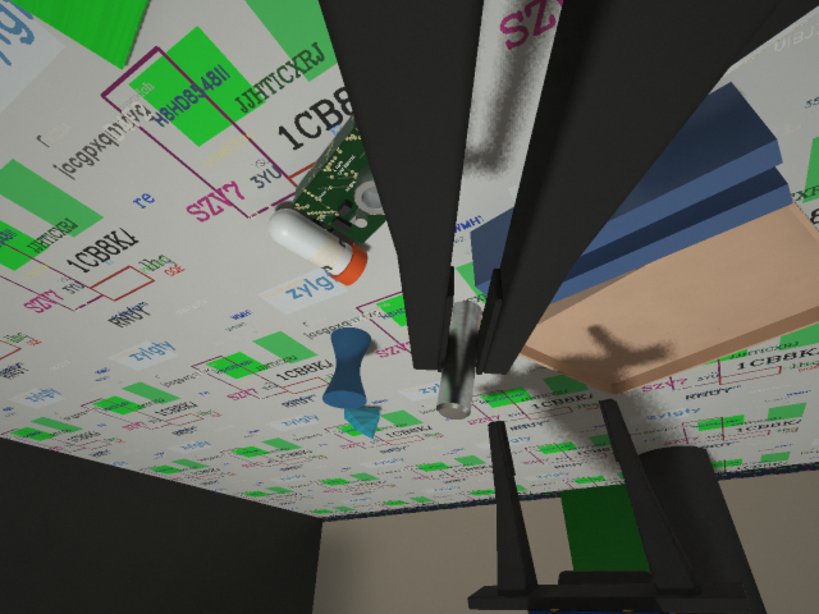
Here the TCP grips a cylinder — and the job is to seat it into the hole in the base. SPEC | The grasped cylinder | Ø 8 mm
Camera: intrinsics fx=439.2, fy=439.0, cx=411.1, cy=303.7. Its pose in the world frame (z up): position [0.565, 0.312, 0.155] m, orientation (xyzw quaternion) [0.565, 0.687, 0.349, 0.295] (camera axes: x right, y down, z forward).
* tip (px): [467, 307]
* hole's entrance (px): [375, 199]
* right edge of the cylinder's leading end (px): [479, 309]
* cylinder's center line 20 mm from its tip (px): [458, 371]
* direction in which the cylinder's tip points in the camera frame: [0.18, -0.78, 0.60]
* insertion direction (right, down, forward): [0.01, -0.81, 0.58]
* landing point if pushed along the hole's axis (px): [456, 165]

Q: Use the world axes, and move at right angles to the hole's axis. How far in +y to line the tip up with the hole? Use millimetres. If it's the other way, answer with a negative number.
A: -26.2

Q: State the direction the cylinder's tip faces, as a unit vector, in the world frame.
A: [0.00, 0.18, -0.98]

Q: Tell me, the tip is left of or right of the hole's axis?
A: right

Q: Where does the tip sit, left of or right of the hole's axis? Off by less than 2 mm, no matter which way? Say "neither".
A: right

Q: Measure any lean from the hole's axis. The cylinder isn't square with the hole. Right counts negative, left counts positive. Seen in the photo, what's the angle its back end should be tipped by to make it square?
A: -10°

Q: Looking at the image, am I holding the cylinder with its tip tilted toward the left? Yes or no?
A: No

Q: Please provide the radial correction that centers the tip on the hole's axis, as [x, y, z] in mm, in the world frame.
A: [21.1, -26.2, 0.0]

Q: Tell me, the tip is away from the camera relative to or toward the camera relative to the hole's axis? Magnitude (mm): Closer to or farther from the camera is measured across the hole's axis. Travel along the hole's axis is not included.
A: 15.9 mm toward

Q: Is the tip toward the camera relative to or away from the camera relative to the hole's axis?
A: toward

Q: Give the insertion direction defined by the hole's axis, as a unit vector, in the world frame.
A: [0.00, 0.00, -1.00]

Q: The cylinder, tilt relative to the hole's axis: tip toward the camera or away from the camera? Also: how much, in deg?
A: 2° away

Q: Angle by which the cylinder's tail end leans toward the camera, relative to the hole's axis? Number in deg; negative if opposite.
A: 2
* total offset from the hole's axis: 33.6 mm
